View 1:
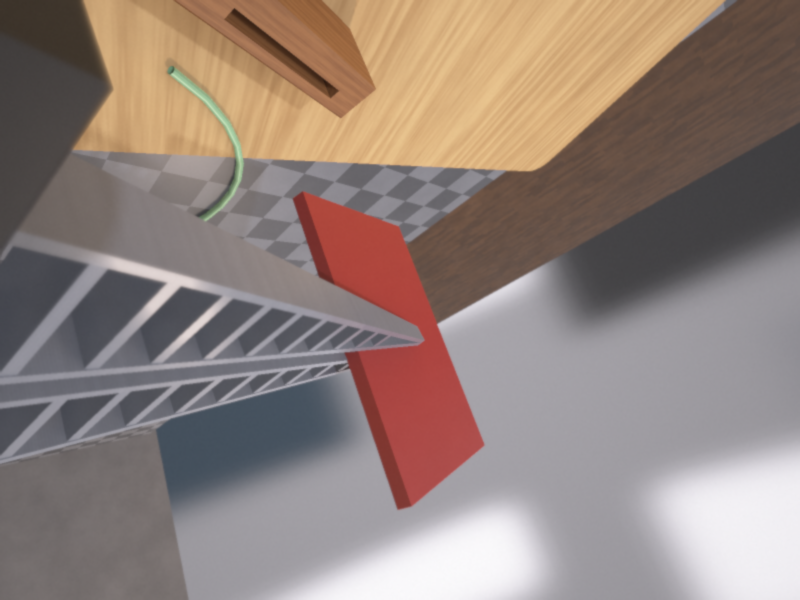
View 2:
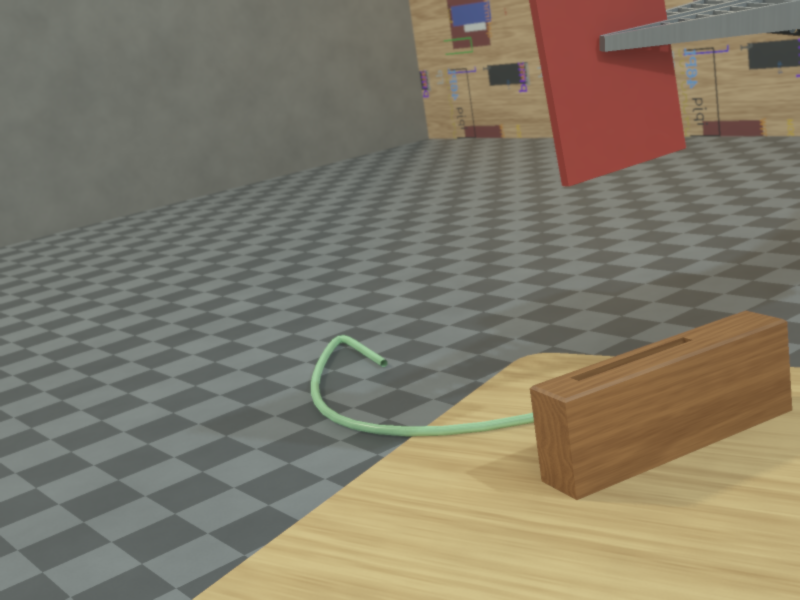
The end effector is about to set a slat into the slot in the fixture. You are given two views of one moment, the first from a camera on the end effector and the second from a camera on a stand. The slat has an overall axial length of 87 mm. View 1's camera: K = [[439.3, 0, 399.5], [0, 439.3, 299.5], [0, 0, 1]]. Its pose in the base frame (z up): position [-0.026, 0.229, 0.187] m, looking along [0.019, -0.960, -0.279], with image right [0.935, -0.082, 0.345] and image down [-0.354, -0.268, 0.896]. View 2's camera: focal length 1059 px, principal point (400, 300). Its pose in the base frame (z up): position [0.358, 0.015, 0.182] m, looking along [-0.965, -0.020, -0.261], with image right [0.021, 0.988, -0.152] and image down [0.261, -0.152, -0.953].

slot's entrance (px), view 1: (289, 59)
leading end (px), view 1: (353, 214)
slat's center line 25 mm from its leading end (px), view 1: (378, 281)
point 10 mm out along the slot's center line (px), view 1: (296, 79)
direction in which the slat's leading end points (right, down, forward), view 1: [-0.35, -0.91, 0.22]
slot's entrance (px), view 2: (632, 358)
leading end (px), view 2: (625, 166)
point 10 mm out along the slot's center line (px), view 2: (630, 334)
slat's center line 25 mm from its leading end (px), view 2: (614, 99)
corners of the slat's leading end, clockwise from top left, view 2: (561, 186), (678, 148), (686, 148), (568, 186)
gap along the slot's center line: 75 mm
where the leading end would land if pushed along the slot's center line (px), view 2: (644, 358)
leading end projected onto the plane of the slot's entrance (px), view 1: (292, 49)

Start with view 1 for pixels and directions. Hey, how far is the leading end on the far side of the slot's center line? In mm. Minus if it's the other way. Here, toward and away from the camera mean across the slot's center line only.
-4

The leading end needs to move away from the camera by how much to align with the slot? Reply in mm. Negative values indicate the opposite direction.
4

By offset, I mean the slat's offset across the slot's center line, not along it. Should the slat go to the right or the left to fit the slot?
It should go to the left.

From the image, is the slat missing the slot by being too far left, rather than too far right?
No

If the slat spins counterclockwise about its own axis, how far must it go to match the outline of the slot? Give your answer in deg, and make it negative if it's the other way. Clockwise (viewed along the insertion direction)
0

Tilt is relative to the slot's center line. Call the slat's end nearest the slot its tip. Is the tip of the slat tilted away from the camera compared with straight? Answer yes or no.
no

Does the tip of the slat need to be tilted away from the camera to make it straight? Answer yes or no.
yes
